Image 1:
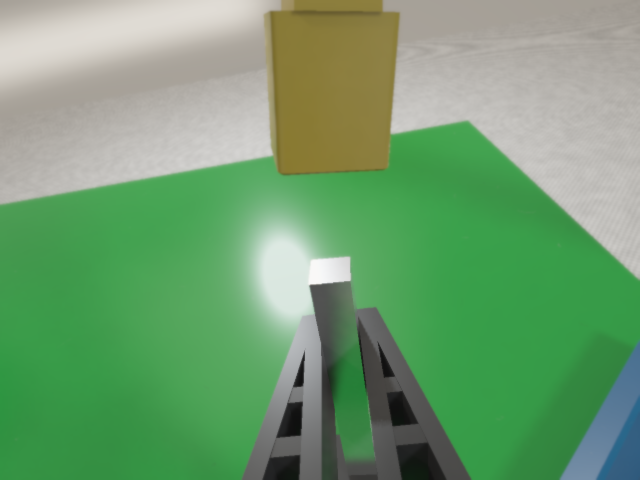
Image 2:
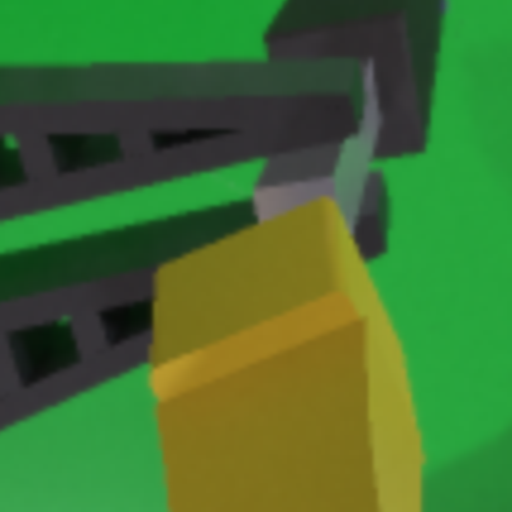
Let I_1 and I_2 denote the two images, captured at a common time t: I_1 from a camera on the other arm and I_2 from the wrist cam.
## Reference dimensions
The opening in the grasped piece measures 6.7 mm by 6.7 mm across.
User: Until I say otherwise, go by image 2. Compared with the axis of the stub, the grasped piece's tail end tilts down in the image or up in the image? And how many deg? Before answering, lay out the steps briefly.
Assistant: Leading end at x=280, y=313
20 mm back along its center line: x=290, y=448
If it were straight, that would be at x=248, y=409
The difference has a component of 39.5 px down in the image
At about 15.94 px/mm, that's 39.5 / 15.94 = 2.5 mm
Its tail end leans asin(2.5 / 20) = 7° that way, so its leading end points up in the image
Answer: 7 degrees down
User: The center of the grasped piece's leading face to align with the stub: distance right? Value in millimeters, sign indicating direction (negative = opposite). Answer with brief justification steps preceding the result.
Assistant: Leading end at x=280, y=313, stub at x=300, y=223
Gap along the axis ≈ 17.9 mm
Pushed straight on, it lands at x=302, y=247
Its miss has a component of 2.3 px right
Scale that way ≈ 13.12 px/mm
Offset = 2.3 / 13.12 = 0.2 mm
Answer: -0.2
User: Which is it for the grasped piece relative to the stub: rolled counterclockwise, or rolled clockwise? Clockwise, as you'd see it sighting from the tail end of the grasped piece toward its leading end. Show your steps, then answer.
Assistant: Across its leading end, its midline runs from x=192, y=350 to x=369, y=275
Matched to the stub, that would run from x=185, y=331 to x=375, y=295
So it's rolled about 13° counterclockwise
Answer: counterclockwise
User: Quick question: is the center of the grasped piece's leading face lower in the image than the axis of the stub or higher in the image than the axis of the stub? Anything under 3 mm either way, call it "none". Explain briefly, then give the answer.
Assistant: Leading end at x=280, y=313, stub at x=300, y=223
Gap along the axis ≈ 17.9 mm
Pushed straight on, it lands at x=302, y=247
Its miss has a component of 23.4 px down in the image
Scale that way ≈ 12.99 px/mm
Offset = 23.4 / 12.99 = 1.8 mm
Answer: none
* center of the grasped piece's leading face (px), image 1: x=325, y=158
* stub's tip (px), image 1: x=329, y=270
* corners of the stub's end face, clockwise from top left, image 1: x=311, y=260, x=349, y=256, x=350, y=280, x=308, y=284
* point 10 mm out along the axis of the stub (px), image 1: x=320, y=212
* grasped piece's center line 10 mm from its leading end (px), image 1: x=325, y=74
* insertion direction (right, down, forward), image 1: [0.15, 0.83, 0.54]
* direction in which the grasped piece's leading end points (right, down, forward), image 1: [0.00, 0.88, 0.47]
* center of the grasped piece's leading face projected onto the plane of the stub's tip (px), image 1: x=341, y=269
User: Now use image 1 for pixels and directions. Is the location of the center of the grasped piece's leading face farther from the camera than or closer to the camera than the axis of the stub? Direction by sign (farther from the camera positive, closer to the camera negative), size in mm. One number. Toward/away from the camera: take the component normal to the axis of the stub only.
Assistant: -0.4
